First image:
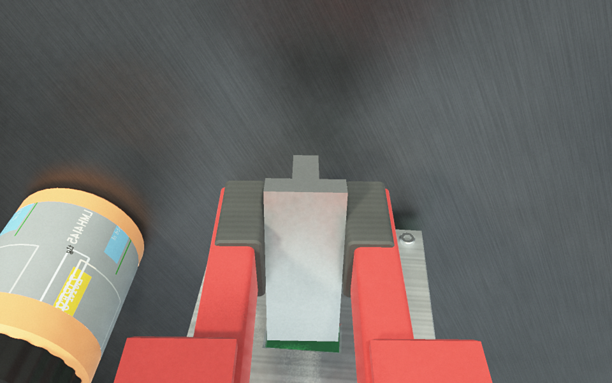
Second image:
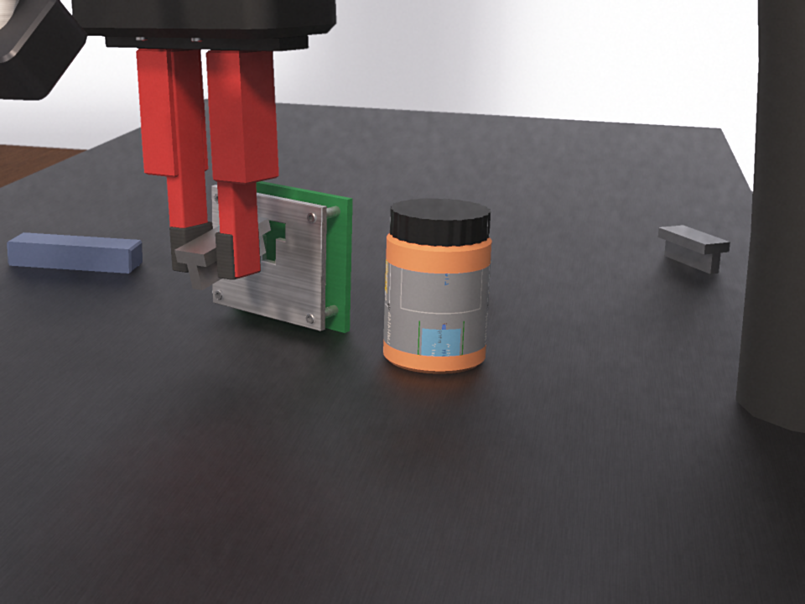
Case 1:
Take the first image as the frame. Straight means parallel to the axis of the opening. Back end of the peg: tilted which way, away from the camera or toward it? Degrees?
Away from the camera, 12°

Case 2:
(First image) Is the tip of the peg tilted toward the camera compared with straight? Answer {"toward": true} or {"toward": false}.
{"toward": true}

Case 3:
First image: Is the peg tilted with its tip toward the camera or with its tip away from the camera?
It's tilted 12° with its tip toward the camera.

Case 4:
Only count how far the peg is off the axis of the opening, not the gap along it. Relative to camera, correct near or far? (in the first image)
Far

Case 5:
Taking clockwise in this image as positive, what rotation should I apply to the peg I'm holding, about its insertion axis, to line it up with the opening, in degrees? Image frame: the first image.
+4°

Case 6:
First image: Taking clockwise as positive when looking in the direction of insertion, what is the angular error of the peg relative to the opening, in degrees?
-4°
